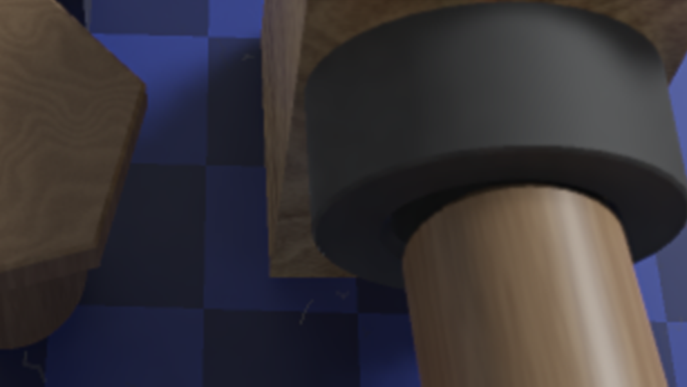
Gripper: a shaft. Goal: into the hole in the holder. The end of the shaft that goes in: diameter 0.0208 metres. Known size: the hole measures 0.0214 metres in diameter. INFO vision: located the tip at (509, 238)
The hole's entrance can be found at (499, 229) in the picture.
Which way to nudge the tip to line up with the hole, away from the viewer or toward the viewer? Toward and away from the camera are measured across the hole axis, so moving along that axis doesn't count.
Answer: away
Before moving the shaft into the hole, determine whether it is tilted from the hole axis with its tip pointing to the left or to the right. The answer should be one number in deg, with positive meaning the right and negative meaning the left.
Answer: -4
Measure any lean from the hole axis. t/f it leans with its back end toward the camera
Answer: true
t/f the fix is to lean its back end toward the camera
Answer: false
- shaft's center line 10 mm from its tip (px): (529, 331)
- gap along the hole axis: 2.8 mm
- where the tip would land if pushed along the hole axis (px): (505, 210)
